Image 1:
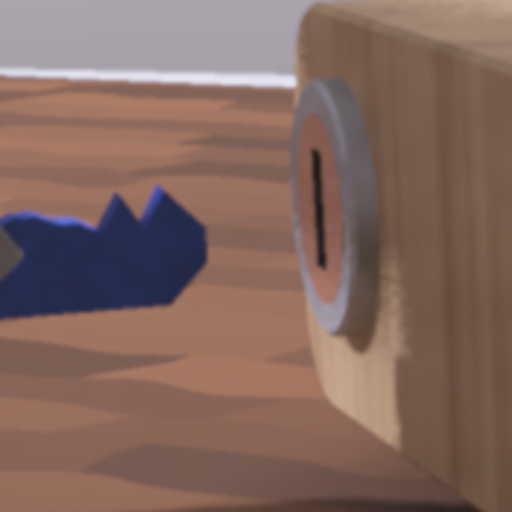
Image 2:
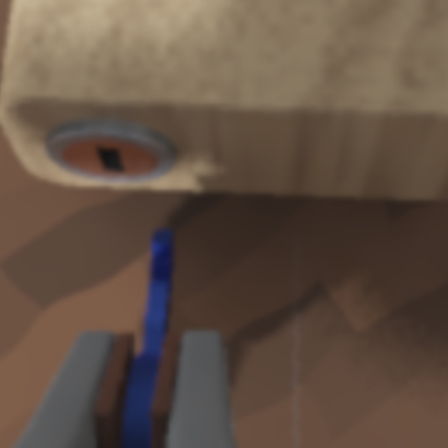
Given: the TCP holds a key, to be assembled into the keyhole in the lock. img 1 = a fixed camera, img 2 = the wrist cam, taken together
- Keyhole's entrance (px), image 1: [319, 209]
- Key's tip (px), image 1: [203, 241]
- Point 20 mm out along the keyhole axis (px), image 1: [64, 229]
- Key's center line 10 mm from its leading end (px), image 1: [70, 252]
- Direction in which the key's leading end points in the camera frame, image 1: [0.95, -0.12, 0.28]
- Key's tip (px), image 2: [164, 232]
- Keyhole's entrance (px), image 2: [110, 159]
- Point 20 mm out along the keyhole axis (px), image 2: [97, 286]
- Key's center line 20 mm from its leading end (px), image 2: [153, 365]
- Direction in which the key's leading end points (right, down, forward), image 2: [0.05, -0.94, 0.35]
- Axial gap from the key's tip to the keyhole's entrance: 11 mm
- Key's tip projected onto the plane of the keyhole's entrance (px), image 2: [170, 163]
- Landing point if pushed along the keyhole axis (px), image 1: [348, 230]

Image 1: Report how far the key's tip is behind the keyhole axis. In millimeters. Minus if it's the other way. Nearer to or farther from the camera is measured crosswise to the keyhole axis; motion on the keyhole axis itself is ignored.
-9

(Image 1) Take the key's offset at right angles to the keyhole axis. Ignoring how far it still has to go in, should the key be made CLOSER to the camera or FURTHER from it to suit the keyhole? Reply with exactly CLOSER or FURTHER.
FURTHER

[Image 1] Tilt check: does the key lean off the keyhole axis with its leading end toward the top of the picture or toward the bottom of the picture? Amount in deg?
0°

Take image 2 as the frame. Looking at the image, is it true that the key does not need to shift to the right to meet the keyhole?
Yes

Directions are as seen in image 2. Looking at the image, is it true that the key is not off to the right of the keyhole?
No
